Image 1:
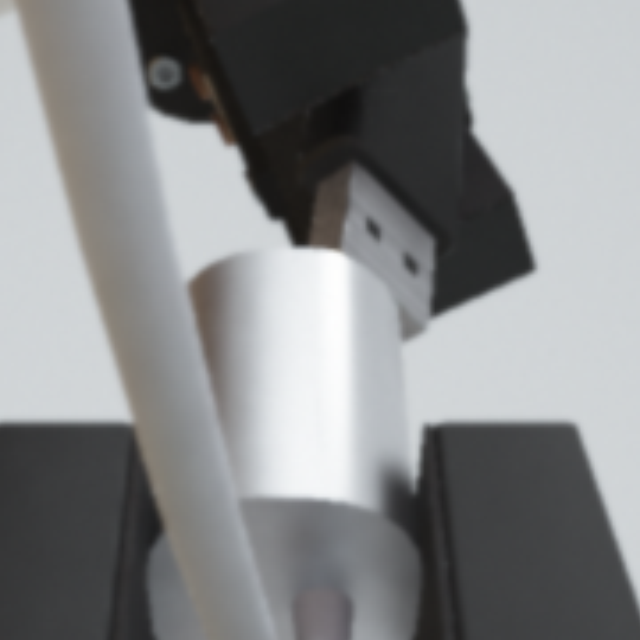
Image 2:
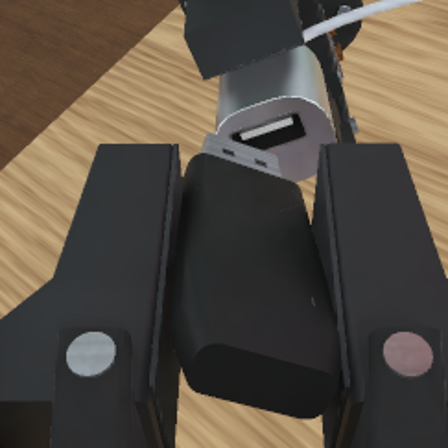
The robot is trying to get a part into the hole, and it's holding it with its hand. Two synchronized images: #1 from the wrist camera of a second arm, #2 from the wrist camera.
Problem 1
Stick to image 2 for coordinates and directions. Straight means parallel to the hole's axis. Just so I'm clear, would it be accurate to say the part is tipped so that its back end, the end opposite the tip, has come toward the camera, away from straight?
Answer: Yes
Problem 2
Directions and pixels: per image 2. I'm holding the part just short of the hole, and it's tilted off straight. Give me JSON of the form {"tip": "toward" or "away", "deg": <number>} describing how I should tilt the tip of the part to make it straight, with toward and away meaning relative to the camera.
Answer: {"tip": "toward", "deg": 8.3}
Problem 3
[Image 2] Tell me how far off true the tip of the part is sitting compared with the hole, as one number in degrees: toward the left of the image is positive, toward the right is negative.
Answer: 3.5°
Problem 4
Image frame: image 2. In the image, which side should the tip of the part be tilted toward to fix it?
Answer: Right
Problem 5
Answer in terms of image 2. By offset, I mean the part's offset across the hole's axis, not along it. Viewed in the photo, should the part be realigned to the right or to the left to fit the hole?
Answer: Right
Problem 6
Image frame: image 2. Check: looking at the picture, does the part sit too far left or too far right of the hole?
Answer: Too far left
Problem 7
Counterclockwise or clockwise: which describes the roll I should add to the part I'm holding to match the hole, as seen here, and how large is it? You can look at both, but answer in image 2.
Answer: Counterclockwise, 42.8°.
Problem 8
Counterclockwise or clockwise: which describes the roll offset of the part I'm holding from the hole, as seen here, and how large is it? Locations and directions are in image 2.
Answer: Clockwise, 42.8°.
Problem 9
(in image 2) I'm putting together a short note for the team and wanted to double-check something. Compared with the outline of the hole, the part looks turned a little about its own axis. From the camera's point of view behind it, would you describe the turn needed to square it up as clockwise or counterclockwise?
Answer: Counterclockwise
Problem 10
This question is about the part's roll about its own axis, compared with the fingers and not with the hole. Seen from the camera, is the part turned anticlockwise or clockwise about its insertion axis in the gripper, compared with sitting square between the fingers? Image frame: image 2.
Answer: Clockwise
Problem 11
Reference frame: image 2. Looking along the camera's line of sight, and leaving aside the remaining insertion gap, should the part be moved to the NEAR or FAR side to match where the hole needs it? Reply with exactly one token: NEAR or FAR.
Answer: FAR
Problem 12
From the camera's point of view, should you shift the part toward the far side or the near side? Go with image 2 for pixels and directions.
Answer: The far side
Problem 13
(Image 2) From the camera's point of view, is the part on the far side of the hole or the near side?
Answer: The near side
